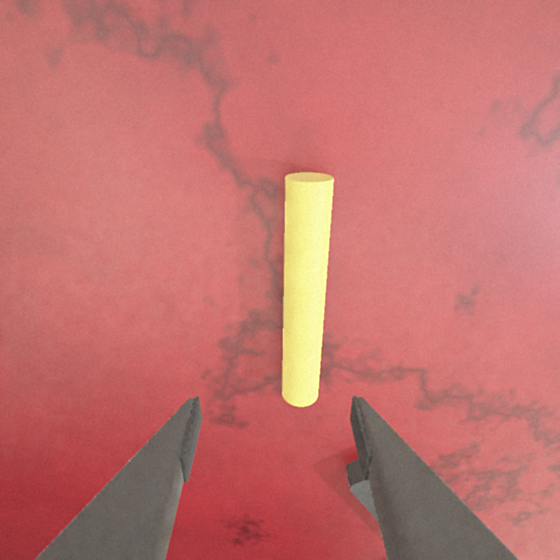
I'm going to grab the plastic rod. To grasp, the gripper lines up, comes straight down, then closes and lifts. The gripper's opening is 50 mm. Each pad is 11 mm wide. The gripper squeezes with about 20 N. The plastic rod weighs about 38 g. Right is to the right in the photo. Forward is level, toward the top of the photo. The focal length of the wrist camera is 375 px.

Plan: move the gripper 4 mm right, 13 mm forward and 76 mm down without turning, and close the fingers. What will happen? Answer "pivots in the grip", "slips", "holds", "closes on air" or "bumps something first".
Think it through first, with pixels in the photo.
Open fingertips: [232, 272] and [333, 272]
Their height above the table: 8 mm
Way in: clear.
The fingers overlap it by 13 mm from their tips.
Width at the pads: 21 mm
Once gripped, the pads press on it about 5° from head-on.
Weight: about 38 g
Center of mass: [304, 301], 15 mm horizontally from the middle of where it's gripped
The pads can hold that.
Answer: holds

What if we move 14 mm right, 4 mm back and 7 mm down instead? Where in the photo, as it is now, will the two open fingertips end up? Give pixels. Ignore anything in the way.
[245, 399] and [386, 398]

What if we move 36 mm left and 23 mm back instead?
[105, 456] and [244, 455]

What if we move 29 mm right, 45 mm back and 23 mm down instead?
[285, 444] and [398, 443]

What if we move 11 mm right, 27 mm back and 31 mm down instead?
[243, 398] and [357, 398]

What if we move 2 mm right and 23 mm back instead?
[213, 455] and [352, 454]

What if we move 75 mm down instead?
[226, 296] and [324, 296]

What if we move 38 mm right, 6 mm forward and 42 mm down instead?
[305, 321] and [422, 321]

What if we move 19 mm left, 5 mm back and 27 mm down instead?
[166, 366] and [290, 365]
